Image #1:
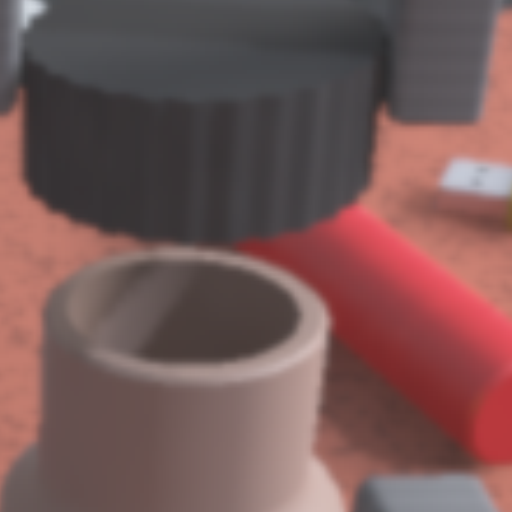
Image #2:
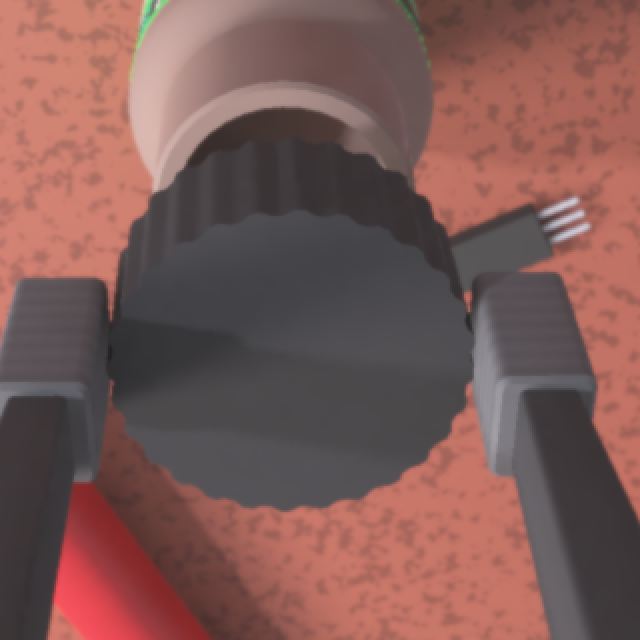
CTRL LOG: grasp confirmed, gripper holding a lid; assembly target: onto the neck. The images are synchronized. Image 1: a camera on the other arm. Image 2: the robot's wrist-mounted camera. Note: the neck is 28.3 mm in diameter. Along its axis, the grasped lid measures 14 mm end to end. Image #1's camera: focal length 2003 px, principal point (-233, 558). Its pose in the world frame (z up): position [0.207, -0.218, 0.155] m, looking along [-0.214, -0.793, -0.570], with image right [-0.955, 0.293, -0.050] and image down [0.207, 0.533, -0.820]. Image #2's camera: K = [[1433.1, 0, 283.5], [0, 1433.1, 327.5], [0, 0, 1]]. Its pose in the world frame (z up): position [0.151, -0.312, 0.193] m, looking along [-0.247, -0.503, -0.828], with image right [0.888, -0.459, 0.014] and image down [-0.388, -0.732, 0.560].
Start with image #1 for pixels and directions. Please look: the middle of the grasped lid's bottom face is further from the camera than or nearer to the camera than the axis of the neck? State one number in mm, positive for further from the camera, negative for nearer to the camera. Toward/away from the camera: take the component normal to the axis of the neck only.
+1.4

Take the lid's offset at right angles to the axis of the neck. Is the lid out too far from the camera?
Yes
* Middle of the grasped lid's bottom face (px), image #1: (193, 168)
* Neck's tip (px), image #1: (183, 309)
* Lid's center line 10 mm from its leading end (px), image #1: (199, 70)
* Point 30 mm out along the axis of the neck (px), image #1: (205, 19)
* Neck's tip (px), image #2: (284, 205)
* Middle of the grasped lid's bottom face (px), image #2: (286, 290)
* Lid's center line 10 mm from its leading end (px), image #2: (290, 348)
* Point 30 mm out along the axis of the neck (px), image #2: (289, 369)
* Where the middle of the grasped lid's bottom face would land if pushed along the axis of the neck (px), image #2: (284, 217)
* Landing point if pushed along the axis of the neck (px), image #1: (183, 302)

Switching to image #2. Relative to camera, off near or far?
Far

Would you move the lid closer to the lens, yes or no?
Yes
